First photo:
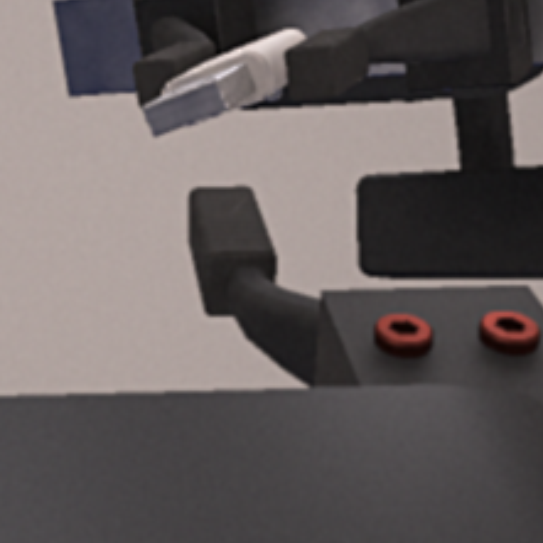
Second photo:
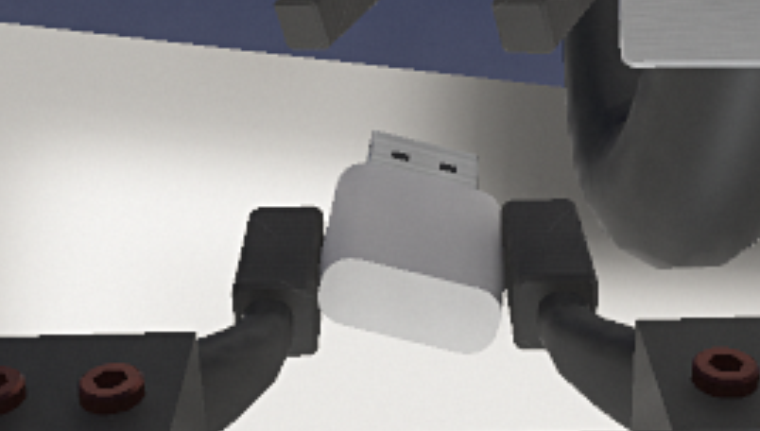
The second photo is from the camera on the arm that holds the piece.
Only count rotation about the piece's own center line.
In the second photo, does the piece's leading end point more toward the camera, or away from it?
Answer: Away
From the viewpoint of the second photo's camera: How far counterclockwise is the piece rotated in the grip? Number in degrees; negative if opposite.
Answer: -16
